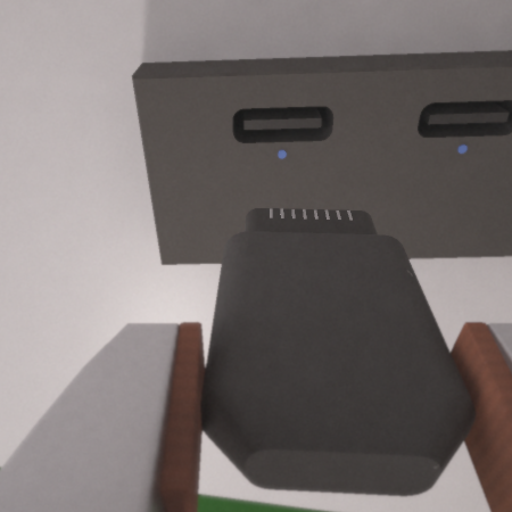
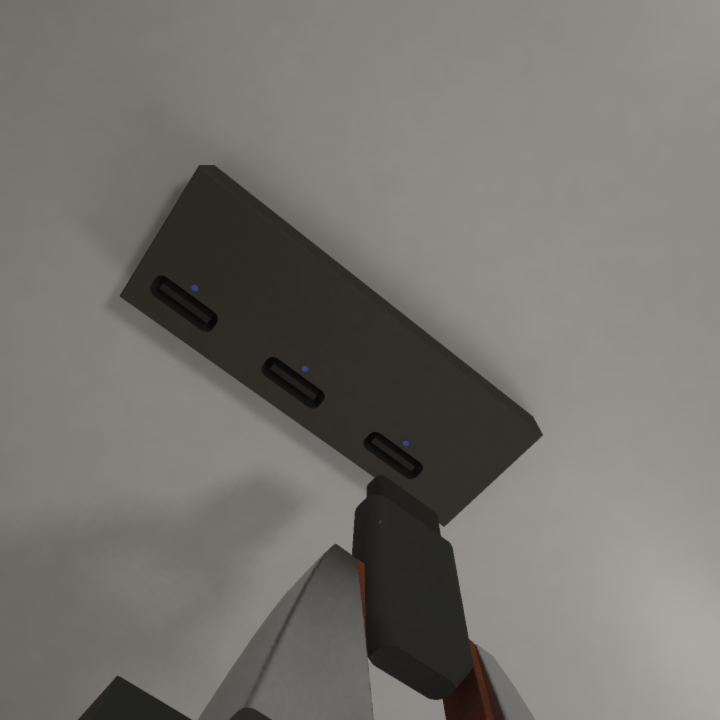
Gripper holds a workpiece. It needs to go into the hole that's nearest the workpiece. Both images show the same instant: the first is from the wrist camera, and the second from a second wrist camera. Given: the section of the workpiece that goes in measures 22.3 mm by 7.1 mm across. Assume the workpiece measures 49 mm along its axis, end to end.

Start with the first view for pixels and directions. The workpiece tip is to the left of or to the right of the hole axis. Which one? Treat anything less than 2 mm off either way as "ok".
ok
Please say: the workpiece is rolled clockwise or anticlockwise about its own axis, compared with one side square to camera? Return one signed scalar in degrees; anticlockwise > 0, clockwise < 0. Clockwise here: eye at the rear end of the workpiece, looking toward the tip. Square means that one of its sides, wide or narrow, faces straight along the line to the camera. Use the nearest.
-12
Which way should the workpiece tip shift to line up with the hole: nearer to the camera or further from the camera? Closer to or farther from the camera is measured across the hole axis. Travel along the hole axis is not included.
nearer
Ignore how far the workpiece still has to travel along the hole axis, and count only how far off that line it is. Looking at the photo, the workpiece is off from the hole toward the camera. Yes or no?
No
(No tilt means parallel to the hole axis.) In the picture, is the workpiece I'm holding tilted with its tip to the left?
No
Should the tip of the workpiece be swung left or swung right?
It should be swung left.
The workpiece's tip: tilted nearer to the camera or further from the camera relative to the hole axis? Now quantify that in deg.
further, 1°
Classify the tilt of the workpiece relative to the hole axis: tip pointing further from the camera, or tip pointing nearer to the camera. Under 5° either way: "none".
none
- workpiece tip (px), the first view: (307,226)
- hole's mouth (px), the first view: (282,125)
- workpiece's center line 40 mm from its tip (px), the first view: (330,401)
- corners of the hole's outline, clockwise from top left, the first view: (231,108), (334,105), (331,140), (233,143)
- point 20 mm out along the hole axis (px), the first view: (290,157)
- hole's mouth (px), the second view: (393,455)
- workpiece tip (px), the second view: (402,502)
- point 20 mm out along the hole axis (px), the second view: (392,490)
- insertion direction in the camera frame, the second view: [0.07, -0.35, 0.93]
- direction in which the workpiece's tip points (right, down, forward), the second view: [0.04, -0.39, 0.92]
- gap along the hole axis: 3.50 cm
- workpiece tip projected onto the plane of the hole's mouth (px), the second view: (401,438)
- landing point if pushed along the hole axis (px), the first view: (290,154)
